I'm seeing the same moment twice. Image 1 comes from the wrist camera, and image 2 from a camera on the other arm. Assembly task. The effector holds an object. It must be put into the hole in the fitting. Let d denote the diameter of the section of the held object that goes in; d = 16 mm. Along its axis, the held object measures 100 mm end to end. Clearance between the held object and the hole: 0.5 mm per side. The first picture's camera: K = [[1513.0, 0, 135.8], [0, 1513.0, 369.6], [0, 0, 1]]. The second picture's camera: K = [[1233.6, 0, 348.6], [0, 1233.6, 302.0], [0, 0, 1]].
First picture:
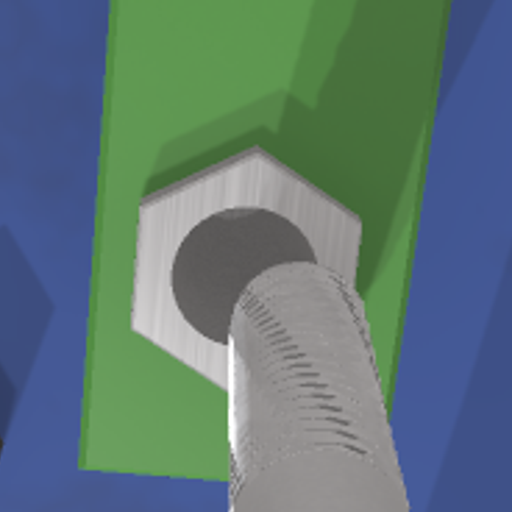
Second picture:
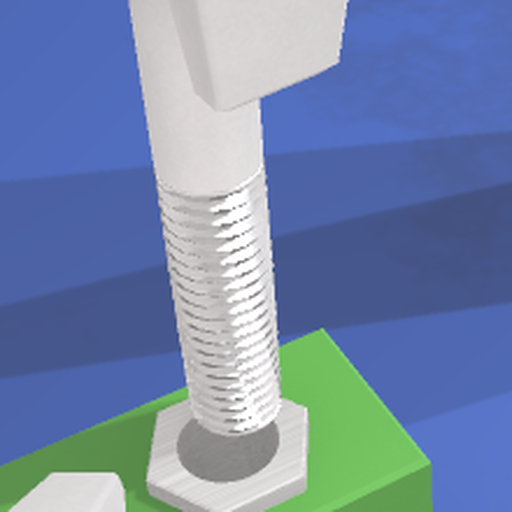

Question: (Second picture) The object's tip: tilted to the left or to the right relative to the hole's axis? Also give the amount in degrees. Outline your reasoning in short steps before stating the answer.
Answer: Tip at (236, 403)
50 mm back along its center line: (209, 167)
If it were straight, that would be at (194, 166)
The difference has a component of 14.7 px to the right
At about 7.06 px/mm, that's 14.7 / 7.06 = 2.1 mm
Its rear end leans asin(2.1 / 50) = 2° that way, so its tip points to the left
Answer: left, 2 degrees
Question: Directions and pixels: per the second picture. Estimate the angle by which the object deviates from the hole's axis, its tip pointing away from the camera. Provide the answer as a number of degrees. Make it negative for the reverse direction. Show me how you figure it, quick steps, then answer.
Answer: If it were straight, the object would be seen about 43° from end-on
It's seen about 42° from end-on
Its rear end leans 43 - 42 = 1° nearer to the camera, so its tip points further from the camera
Answer: 1
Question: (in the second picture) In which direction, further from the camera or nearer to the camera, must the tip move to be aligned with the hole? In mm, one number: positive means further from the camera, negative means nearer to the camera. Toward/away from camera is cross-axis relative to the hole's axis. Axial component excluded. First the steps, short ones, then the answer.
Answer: The second picture: tip at (236, 403), hole at (228, 441)
The first picture: tip at (297, 322), hole at (244, 278)
Let g be the gap along the axis, d the offset away from the second picture's camera, and s the offset to the right in the second picture
s ≈ 2.5 mm
In the second picture it looks 6.1 mm out along the axis: 0.66 g + 0.75 d - 0.01 s = 6.1
In the first picture it looks 5.5 mm across the axis (right is positive): 0.86 d - 0.5 s = 5.5
Solving: g = 0.4 mm, d = 7.8 mm
Answer: -7.8
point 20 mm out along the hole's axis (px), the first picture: (251, 334)
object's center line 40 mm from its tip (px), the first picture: (313, 473)
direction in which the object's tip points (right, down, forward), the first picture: [0.06, -0.38, 0.92]
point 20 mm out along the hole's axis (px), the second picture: (212, 357)
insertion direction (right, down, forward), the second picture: [0.06, 0.73, 0.68]
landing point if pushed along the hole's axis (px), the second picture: (236, 405)
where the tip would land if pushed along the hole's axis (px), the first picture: (297, 321)
